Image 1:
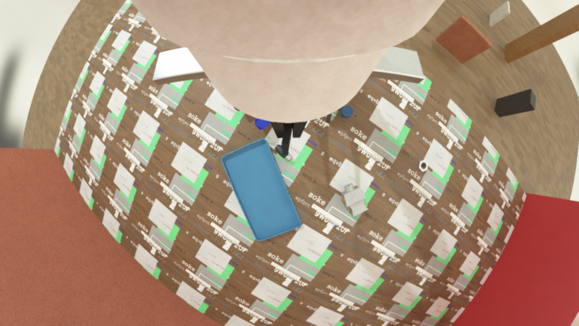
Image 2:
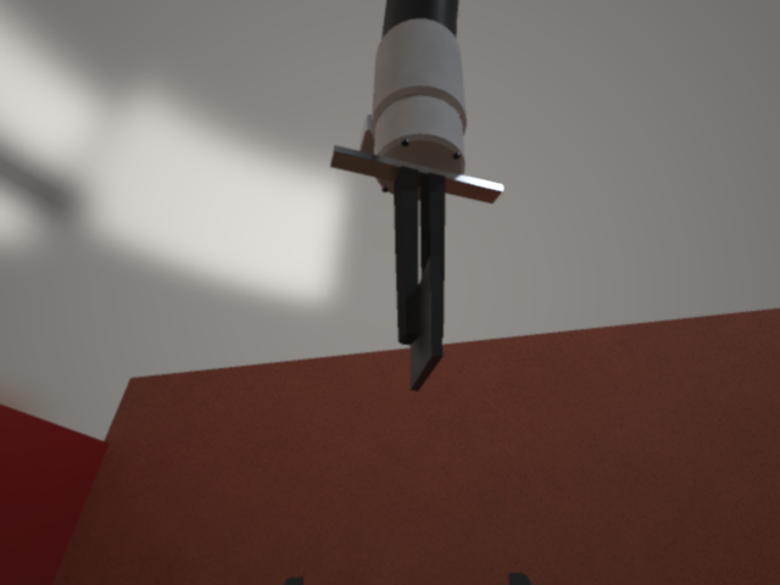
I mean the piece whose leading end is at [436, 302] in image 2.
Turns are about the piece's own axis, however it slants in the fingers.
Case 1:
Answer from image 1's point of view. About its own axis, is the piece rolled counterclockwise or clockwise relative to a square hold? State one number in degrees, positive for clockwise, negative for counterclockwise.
0

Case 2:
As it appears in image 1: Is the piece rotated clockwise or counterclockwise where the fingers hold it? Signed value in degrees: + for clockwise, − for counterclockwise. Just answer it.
0
